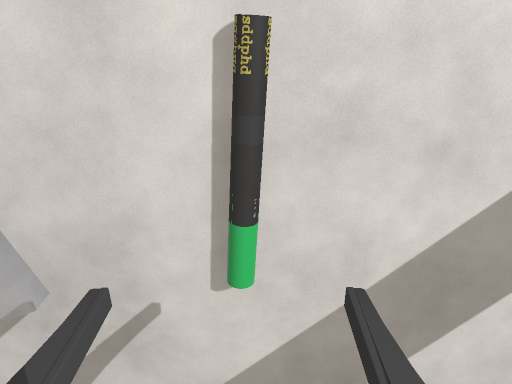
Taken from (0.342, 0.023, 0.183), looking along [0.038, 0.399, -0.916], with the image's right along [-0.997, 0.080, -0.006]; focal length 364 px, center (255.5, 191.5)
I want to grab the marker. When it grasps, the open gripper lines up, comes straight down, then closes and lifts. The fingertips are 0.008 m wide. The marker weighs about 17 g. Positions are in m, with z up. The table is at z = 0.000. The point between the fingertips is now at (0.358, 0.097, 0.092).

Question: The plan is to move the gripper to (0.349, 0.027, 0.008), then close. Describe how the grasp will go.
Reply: It's held firmly, and lifts cleanly.

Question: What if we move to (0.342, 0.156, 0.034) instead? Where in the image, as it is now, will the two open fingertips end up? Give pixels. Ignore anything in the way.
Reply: (209, 310) and (349, 310)

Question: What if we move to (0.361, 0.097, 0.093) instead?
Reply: (100, 298) and (335, 298)

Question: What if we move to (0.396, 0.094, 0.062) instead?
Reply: (41, 245) and (229, 244)

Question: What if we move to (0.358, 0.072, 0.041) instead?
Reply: (141, 165) and (318, 164)

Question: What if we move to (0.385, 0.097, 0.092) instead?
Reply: (25, 301) and (256, 301)

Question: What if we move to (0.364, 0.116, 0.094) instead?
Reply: (103, 347) and (325, 347)
